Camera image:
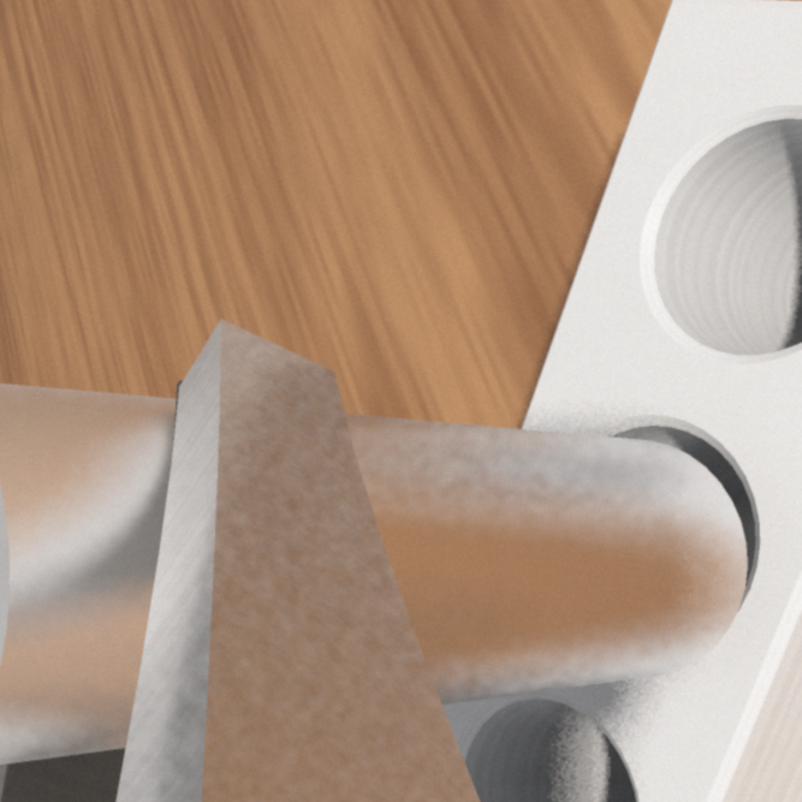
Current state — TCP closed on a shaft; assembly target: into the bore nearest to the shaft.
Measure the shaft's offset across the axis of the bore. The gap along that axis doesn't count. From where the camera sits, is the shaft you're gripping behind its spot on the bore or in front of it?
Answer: In front
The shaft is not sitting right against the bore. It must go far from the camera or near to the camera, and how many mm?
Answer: Far from the camera, by 4 mm.
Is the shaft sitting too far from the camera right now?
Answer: No
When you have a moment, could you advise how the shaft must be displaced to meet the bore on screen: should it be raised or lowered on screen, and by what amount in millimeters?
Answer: Raised, 3 mm
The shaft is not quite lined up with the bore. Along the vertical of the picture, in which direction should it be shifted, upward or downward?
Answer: Upward
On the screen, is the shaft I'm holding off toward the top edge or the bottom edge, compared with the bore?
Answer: bottom
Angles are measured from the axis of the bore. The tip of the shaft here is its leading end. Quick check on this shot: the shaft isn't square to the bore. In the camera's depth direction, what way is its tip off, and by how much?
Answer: Away from the camera, 3°
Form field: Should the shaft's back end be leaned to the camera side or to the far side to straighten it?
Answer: The back end should be leaned 3° to the far side.
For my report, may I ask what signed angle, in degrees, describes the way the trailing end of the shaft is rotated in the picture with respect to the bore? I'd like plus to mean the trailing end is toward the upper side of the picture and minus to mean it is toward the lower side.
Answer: -3°
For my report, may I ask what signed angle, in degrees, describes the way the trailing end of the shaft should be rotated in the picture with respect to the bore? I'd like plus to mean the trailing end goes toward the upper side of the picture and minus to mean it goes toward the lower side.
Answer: +3°
